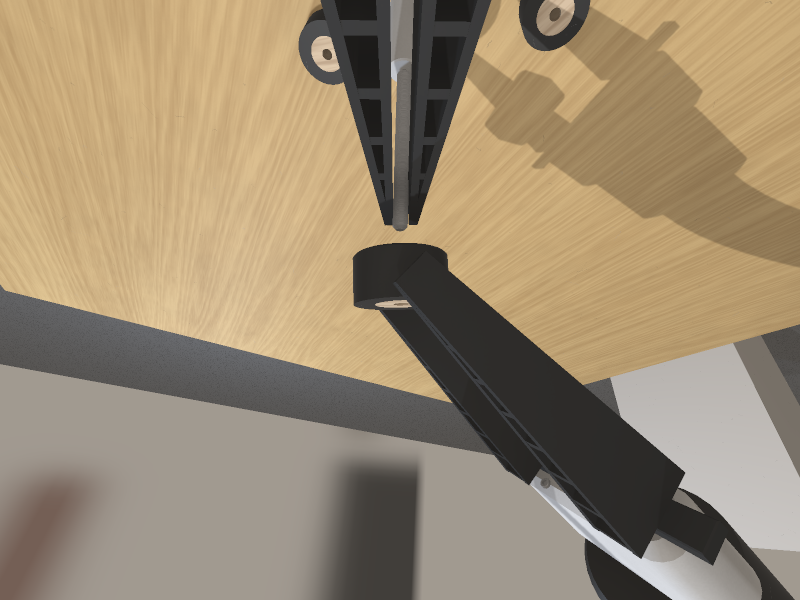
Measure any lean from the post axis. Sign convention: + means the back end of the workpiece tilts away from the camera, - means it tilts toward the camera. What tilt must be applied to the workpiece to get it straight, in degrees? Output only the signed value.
+3
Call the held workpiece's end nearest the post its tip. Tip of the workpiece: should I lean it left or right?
Right.
